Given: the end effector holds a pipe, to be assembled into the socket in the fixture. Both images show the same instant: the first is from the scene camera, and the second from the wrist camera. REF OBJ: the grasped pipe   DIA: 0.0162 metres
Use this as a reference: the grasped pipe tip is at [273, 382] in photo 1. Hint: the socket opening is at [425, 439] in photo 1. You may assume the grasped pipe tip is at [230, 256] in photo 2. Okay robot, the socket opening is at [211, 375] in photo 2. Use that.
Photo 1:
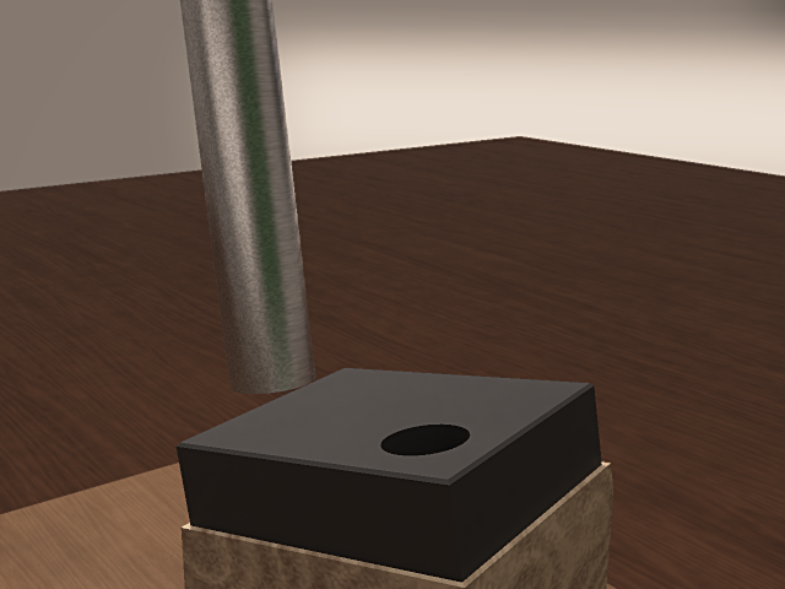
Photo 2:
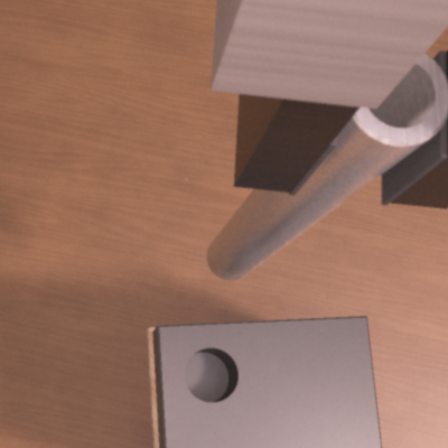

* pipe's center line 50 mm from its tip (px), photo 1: [240, 114]
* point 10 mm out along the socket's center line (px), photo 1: [419, 396]
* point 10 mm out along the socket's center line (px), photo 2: [216, 373]
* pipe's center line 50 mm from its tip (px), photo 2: [263, 224]
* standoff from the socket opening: 24.5 mm
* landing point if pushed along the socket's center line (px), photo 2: [217, 271]
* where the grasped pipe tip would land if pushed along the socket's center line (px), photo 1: [292, 503]
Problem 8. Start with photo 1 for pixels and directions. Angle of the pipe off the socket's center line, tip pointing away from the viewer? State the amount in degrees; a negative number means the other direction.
-1
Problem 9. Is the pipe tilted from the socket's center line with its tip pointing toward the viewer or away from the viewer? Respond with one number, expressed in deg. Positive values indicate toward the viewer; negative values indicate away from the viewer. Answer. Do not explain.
1
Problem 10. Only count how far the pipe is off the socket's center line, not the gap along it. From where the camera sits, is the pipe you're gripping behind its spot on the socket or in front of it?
In front
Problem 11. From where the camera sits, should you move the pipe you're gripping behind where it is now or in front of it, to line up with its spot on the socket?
Behind
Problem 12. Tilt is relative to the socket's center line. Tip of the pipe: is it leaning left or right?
Left.
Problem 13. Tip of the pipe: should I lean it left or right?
Right.
